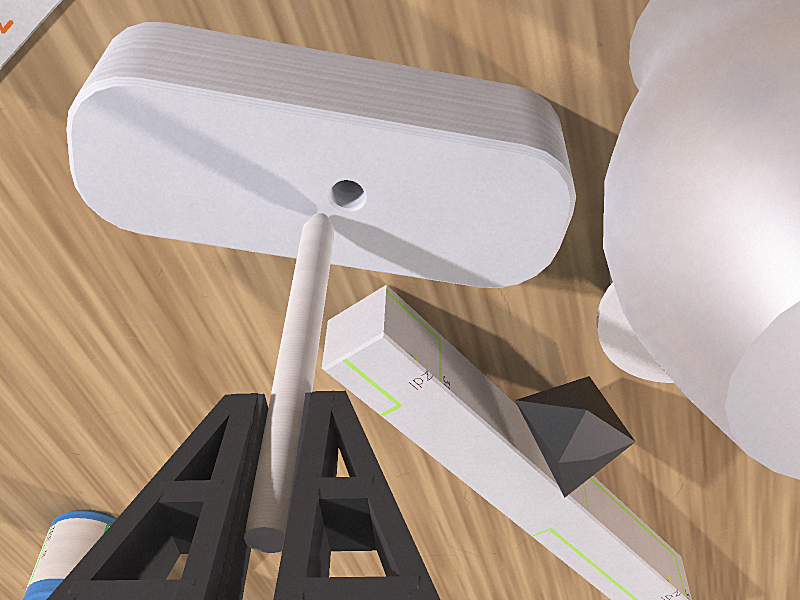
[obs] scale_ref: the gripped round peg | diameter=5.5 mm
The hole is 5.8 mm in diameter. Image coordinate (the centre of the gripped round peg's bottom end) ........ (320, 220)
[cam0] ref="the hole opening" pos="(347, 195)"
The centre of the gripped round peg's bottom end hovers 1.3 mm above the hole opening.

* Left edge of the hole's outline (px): (330, 193)
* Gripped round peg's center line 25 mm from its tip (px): (303, 319)
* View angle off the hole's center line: 35°
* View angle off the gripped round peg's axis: 37°
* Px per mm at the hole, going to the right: 5.9
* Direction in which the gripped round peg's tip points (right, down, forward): [0.03, -0.67, 0.74]
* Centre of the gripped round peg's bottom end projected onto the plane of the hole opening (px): (321, 215)

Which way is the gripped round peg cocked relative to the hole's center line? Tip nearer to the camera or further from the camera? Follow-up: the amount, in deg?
0°

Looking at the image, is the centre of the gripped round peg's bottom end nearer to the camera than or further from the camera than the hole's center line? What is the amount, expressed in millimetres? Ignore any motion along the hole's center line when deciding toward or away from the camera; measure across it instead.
4.9 mm further

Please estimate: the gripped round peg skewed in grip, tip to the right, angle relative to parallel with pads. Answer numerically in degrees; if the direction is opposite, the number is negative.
0
